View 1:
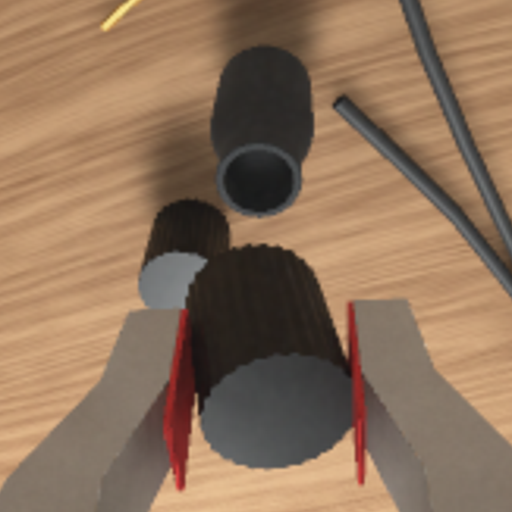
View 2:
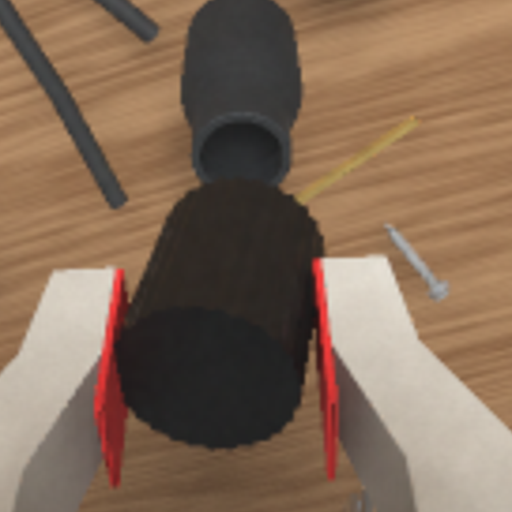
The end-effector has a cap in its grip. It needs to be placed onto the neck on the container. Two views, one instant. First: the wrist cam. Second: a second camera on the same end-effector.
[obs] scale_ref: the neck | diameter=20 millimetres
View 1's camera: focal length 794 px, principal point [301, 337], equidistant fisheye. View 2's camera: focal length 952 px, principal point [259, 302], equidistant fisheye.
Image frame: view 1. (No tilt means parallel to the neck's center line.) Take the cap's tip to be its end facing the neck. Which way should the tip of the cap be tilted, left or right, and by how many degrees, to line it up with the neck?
Right, 10 degrees
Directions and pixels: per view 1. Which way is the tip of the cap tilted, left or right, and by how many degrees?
Left, 10 degrees
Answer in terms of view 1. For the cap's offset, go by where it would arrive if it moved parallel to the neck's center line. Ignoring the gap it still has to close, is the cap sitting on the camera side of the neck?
No
